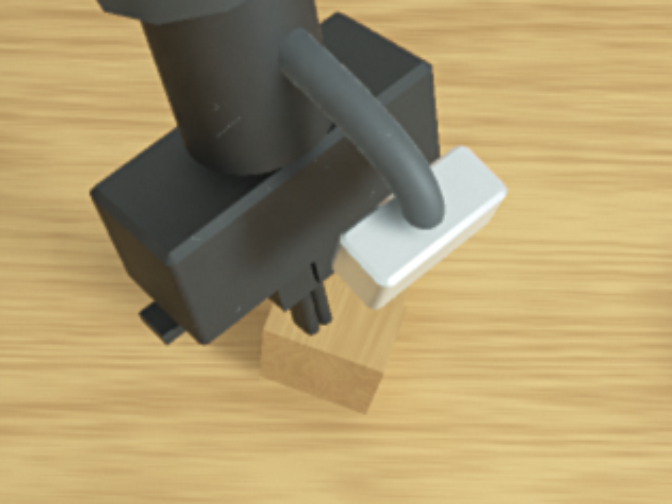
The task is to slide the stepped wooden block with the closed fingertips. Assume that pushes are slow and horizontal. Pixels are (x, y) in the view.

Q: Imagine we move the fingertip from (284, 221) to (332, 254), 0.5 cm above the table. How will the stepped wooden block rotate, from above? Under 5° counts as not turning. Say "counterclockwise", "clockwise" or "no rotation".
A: clockwise
